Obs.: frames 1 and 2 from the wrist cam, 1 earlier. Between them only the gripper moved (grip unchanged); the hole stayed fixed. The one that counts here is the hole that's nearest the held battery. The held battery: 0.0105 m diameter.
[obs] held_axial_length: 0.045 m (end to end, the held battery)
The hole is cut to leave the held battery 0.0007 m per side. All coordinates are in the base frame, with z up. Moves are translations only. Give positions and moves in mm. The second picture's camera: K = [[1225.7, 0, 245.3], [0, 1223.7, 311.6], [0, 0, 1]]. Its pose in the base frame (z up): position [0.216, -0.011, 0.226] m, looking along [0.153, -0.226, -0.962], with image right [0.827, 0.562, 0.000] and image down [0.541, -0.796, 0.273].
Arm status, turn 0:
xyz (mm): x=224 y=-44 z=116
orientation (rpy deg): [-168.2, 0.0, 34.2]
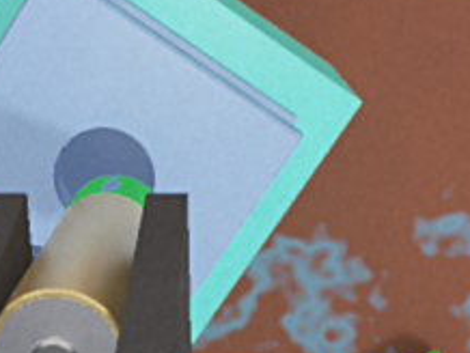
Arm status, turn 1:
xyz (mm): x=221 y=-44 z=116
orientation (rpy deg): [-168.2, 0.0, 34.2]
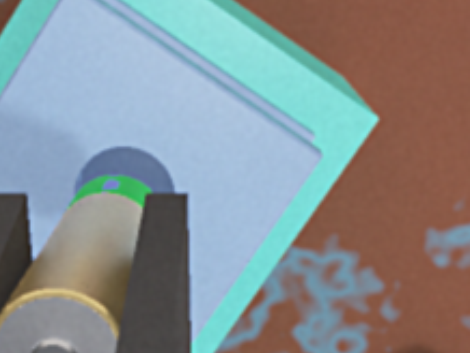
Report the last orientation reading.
[-168.2, 0.0, 34.2]
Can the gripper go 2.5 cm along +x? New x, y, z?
x=246 y=-44 z=116
